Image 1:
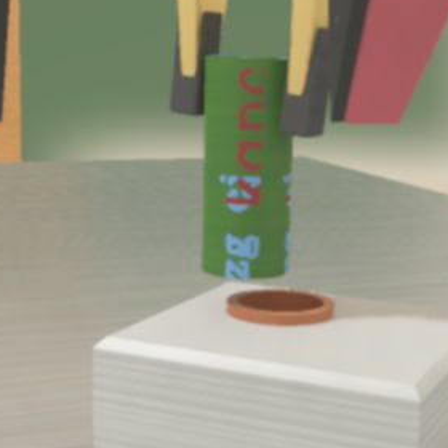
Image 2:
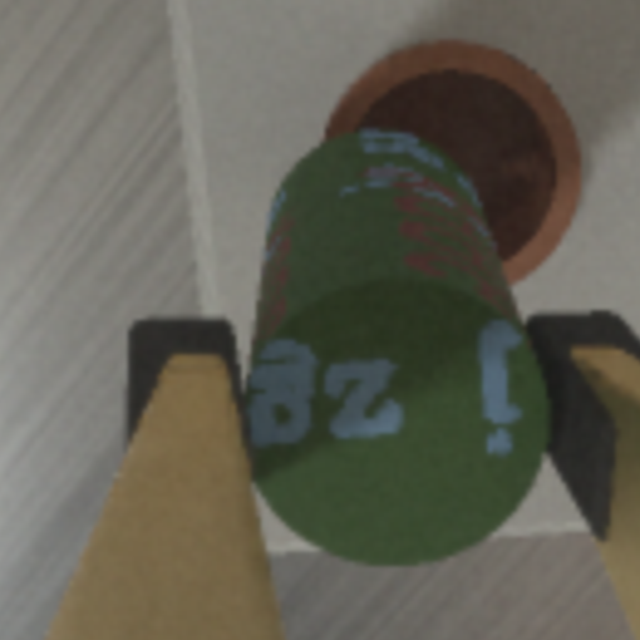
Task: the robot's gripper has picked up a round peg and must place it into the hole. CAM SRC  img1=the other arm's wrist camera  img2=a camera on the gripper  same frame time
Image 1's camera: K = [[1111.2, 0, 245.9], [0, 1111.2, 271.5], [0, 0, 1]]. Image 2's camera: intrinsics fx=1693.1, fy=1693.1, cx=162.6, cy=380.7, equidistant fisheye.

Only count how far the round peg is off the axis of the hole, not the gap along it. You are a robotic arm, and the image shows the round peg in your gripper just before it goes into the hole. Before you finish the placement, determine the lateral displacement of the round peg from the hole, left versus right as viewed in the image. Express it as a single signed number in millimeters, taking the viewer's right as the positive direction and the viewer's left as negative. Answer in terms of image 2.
-6.6 mm
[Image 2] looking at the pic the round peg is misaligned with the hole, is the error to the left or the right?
to the left
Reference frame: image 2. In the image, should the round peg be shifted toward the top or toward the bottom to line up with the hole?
Toward the top
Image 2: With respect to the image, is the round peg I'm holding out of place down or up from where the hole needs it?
down
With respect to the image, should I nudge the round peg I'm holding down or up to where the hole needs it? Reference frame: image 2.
up
